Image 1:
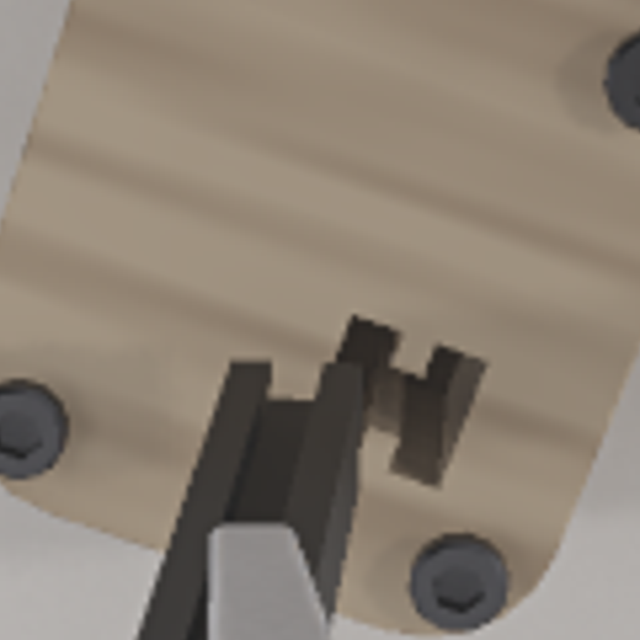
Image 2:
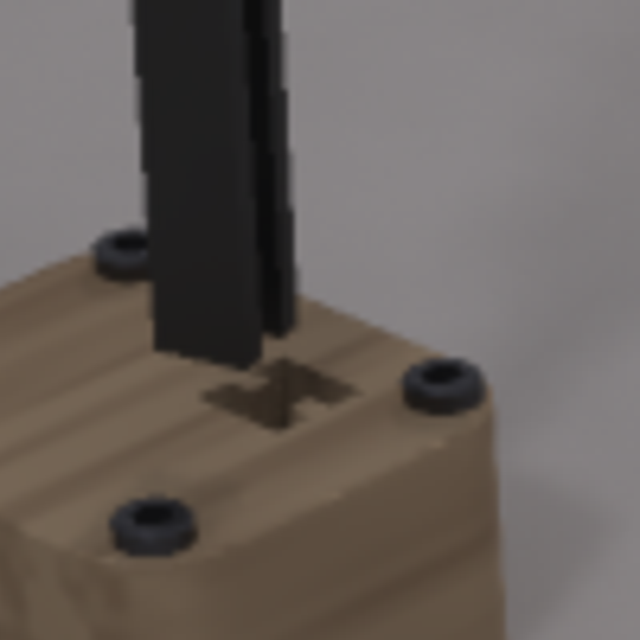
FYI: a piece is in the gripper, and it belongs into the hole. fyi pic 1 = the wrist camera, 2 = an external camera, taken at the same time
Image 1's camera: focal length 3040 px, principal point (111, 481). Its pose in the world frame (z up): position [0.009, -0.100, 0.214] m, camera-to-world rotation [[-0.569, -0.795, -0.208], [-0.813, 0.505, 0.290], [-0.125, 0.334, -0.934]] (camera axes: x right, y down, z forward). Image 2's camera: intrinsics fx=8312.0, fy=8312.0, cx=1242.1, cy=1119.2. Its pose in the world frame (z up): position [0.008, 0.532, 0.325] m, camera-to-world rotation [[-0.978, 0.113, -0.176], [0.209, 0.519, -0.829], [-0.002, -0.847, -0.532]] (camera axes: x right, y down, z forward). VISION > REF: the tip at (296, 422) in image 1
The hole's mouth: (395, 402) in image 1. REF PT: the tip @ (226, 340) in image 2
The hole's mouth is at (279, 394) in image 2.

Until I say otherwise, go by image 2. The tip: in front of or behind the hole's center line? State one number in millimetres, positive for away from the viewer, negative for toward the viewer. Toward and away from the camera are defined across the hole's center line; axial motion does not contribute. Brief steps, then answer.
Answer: Image 2: tip at (226, 340), hole at (279, 394)
Image 1: tip at (296, 422), hole at (395, 402)
Let g be the gap along the axis, d the offset away from image 2's camera, and s the offset to the right in image 2
s ≈ -3.8 mm
In image 2 it looks 4.5 mm out along the axis: 0.89 g + 0.45 d = 4.5
In image 1 it looks -6.1 mm across the axis (right is positive): 0.82 d + 0.58 s = -6.1
Solving: g = 7.5 mm, d = -4.8 mm
=> -4.8

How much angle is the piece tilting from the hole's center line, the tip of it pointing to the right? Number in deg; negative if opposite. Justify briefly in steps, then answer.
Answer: Tip at (226, 340)
20 mm back along its center line: (213, 110)
If it were straight, that would be at (209, 107)
The difference has a component of 3.4 px to the right
At about 13.08 px/mm, that's 3.4 / 13.08 = 0.3 mm
Its tail end leans asin(0.3 / 20) = 1° that way, so its tip points to the left
=> -1

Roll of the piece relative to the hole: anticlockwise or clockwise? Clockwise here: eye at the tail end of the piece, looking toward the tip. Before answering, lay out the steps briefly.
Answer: Across its tip, its midline runs from (180, 329) to (273, 350)
Matched to the hole, that would run from (190, 323) to (263, 357)
So it's rolled about 18° anticlockwise
=> Anticlockwise

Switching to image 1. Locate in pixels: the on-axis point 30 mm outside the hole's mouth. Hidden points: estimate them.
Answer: (375, 567)

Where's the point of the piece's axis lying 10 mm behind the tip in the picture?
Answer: (281, 478)

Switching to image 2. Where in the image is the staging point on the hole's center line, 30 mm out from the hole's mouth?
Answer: (255, 47)

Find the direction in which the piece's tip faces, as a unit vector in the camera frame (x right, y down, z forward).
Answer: [-0.02, 0.83, 0.56]

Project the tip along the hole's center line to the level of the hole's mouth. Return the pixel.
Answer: (233, 424)

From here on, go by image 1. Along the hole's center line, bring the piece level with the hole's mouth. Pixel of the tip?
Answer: (304, 386)

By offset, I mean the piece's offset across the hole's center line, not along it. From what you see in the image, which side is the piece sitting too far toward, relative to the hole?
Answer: The left
